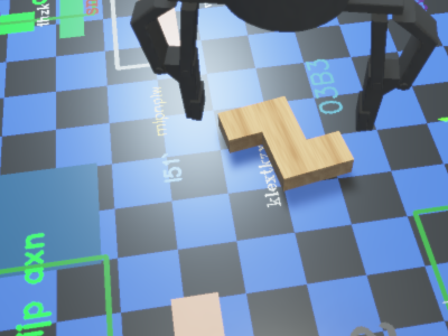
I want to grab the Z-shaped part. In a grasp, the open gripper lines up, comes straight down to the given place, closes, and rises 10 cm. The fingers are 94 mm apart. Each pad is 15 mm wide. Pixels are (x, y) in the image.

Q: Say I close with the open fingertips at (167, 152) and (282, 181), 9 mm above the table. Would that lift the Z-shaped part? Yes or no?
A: No
